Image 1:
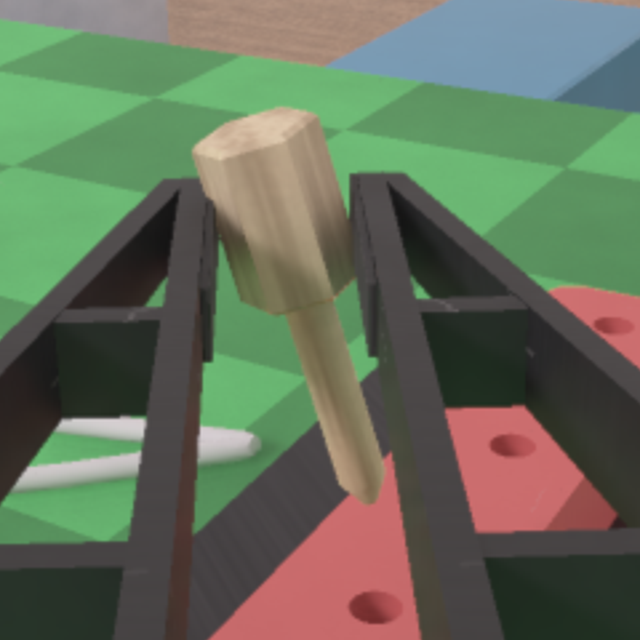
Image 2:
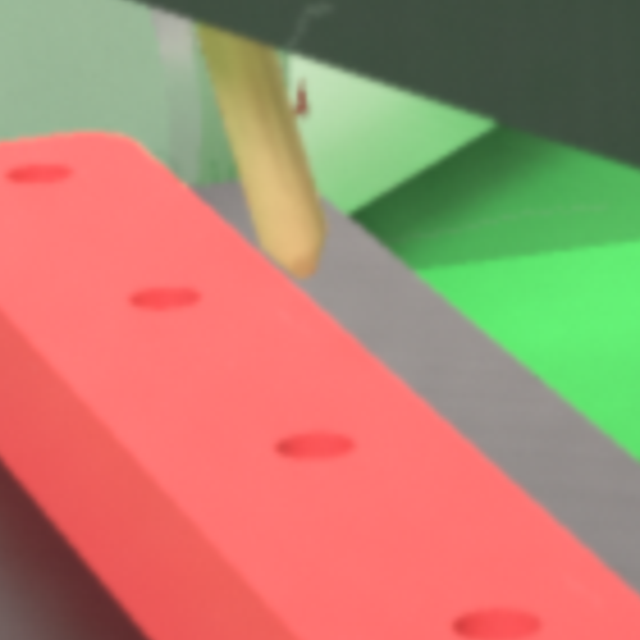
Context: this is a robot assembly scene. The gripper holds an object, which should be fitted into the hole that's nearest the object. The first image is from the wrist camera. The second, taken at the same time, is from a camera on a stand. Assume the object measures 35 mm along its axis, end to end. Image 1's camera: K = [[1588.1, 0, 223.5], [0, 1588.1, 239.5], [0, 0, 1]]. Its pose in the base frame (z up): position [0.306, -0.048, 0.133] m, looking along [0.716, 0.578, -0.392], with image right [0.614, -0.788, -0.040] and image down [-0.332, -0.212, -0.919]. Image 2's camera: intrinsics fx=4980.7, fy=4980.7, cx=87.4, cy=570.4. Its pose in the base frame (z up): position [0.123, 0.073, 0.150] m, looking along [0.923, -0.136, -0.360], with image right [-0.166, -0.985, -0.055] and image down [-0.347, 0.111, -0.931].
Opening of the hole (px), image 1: (375, 607)
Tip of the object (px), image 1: (370, 500)
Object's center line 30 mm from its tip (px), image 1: (271, 188)
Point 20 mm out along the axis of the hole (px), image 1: (375, 413)
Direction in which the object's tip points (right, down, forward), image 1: [0.30, 0.90, 0.31]
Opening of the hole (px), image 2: (315, 446)
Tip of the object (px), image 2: (305, 272)
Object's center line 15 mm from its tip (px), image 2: (240, 54)
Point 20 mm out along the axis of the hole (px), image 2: (302, 133)
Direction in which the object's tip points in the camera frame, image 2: [0.28, 0.83, 0.48]
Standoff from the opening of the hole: 11.4 mm
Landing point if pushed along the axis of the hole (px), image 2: (312, 448)
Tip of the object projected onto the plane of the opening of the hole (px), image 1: (370, 608)
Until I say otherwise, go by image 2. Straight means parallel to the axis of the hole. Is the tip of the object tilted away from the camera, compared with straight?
Yes
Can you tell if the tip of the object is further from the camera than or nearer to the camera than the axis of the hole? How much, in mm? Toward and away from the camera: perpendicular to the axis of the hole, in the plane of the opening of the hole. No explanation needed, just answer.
Nearer, 0.5 mm
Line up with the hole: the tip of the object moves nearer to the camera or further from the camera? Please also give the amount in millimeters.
Further, 0.5 mm
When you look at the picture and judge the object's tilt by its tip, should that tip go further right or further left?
The tip should go further left.
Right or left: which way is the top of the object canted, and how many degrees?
Left, 13 degrees
